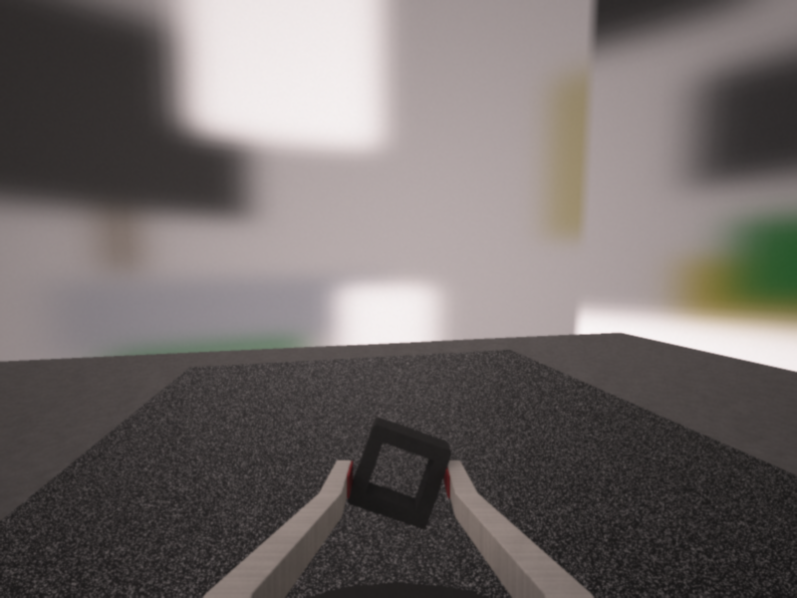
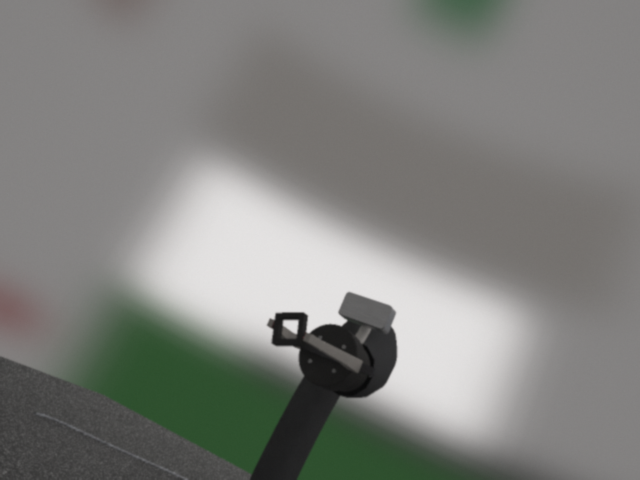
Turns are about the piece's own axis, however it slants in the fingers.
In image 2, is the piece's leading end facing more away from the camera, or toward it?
toward
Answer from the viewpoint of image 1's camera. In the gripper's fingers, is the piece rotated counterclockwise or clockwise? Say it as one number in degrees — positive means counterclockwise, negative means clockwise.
-19
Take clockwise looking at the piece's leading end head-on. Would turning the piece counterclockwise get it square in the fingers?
no
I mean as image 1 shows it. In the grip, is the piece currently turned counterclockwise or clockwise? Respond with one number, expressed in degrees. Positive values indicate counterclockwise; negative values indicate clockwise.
-19
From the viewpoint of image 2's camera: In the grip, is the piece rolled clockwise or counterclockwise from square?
counterclockwise
